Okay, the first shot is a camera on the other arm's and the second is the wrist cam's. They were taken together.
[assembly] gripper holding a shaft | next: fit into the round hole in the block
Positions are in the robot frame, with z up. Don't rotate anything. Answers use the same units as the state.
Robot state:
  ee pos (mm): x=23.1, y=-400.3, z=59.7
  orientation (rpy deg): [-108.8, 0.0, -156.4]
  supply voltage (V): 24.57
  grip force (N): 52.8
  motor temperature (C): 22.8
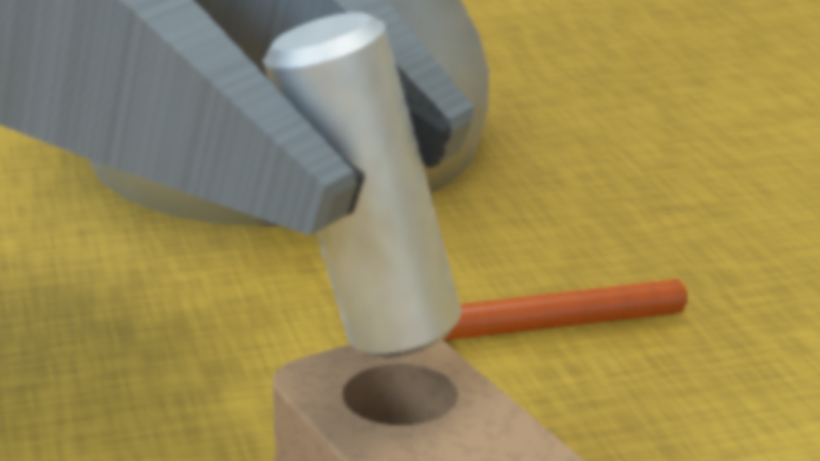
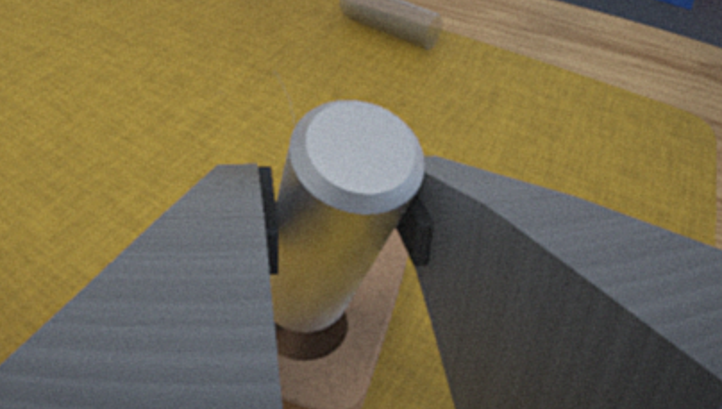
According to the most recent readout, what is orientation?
[-108.8, 0.0, -156.4]
